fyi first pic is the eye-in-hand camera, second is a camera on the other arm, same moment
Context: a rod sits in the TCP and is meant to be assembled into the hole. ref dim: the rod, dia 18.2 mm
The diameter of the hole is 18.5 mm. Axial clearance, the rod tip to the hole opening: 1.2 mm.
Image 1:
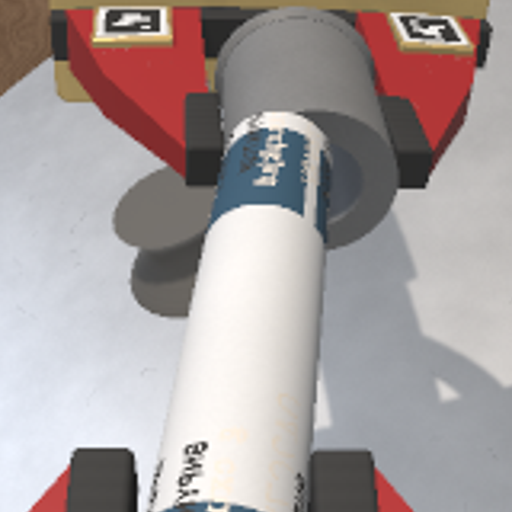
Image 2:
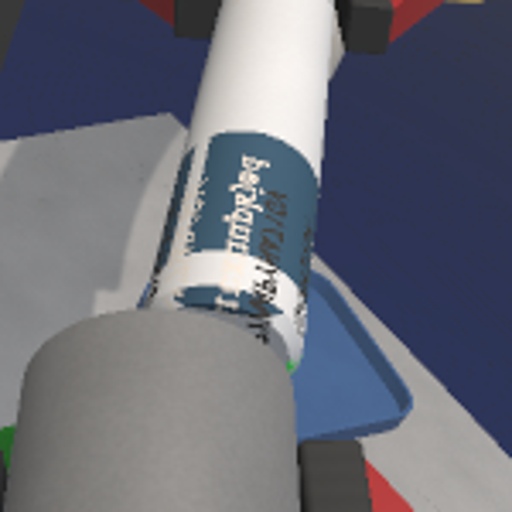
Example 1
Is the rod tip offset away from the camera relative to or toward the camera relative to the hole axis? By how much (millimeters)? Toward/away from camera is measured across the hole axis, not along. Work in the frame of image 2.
Toward, 7.2 mm
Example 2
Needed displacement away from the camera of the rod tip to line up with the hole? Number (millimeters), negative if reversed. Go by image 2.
+7.2
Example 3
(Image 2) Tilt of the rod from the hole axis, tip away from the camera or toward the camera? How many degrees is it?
Toward, 0.2°
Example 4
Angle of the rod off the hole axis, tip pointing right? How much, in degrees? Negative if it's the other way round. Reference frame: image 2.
-7.8
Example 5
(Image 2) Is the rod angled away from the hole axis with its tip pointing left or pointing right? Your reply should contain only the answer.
Left
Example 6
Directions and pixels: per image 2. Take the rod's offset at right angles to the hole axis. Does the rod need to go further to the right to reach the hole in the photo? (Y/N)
N
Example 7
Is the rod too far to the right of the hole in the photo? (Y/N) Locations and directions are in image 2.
Y
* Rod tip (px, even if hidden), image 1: (279, 153)
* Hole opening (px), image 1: (312, 185)
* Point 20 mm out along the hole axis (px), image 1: (323, 255)
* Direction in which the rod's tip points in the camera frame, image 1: [0.13, -0.74, 0.66]
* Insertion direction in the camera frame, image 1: [0.00, -0.75, 0.66]
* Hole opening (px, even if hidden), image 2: (157, 400)
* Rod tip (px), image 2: (218, 353)
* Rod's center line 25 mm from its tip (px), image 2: (244, 203)
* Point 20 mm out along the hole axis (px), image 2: (163, 275)
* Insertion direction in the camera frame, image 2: [-0.04, 0.78, -0.63]
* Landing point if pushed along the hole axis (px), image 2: (218, 361)
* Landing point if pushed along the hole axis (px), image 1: (278, 149)
